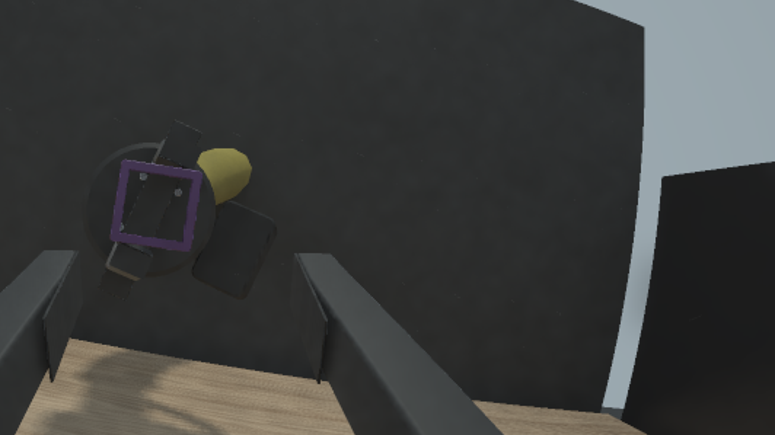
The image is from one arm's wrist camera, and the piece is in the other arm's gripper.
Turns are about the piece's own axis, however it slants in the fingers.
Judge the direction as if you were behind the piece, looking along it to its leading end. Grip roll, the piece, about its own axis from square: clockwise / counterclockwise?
Clockwise
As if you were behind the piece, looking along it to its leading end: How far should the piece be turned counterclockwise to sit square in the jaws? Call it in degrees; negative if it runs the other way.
+16
